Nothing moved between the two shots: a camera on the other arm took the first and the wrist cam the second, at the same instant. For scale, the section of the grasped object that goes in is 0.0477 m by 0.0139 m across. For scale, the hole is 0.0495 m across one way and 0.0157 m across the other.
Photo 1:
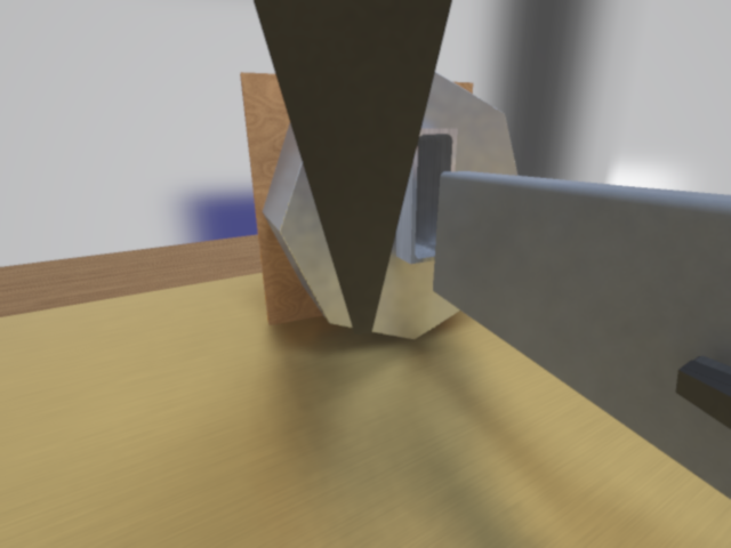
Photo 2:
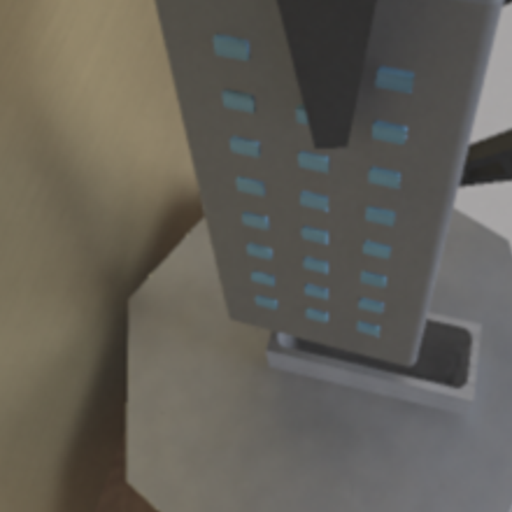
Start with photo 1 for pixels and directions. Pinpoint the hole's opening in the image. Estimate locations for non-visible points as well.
(433, 198)

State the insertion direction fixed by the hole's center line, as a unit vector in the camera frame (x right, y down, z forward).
[-0.36, -0.29, 0.89]

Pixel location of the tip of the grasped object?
(451, 234)

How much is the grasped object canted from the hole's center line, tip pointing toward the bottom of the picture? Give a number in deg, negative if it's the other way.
-1

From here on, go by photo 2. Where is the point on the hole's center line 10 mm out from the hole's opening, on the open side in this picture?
(376, 323)

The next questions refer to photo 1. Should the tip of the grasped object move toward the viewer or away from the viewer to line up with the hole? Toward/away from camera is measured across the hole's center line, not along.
toward

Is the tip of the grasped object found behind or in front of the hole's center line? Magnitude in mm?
behind, 5.6 mm

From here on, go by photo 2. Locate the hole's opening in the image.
(374, 337)

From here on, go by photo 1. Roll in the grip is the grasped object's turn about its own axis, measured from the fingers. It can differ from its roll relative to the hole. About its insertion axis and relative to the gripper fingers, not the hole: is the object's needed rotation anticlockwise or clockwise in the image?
anticlockwise

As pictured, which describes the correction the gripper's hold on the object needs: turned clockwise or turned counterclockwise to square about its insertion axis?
It needs to be turned counterclockwise.

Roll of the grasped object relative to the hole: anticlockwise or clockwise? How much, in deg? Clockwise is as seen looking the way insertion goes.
clockwise, 1°

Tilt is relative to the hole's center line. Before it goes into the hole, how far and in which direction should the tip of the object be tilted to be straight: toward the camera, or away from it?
3° toward the camera

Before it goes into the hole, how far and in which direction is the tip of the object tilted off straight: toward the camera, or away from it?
3° away from the camera

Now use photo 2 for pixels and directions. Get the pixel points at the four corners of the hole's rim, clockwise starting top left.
(290, 287), (473, 329), (466, 391), (275, 344)

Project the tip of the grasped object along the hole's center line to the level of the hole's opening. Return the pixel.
(325, 332)

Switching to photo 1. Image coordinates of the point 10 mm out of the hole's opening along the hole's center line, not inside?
(447, 201)

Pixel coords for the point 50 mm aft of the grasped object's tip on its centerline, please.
(550, 272)

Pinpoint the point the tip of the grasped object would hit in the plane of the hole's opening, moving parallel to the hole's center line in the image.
(435, 228)

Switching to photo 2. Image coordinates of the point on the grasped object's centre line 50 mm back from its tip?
(325, 211)

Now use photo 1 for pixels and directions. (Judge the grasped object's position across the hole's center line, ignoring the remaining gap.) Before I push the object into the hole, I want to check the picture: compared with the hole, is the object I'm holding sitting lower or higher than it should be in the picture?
lower

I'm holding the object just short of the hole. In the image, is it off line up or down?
down

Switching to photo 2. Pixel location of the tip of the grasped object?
(325, 316)

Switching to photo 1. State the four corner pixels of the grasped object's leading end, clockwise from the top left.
(440, 173), (470, 172), (460, 287), (432, 291)

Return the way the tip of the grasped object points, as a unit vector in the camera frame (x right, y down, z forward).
[-0.31, -0.30, 0.90]
